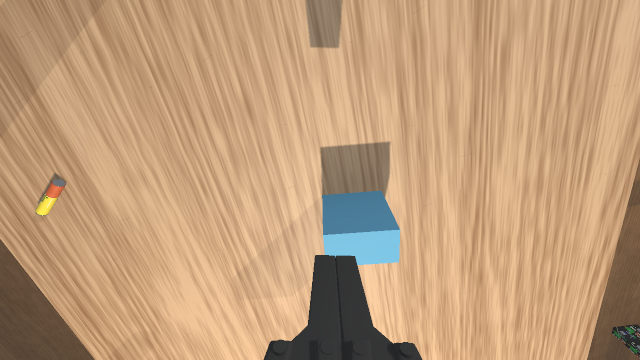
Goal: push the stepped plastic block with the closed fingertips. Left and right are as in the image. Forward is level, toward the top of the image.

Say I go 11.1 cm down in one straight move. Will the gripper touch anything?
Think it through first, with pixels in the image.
Path of the gripper's tip: (334, 270) to (327, 182)
Height above the table: 14.3 cm to 3.2 cm
Nothing is in the way.
Answer: No
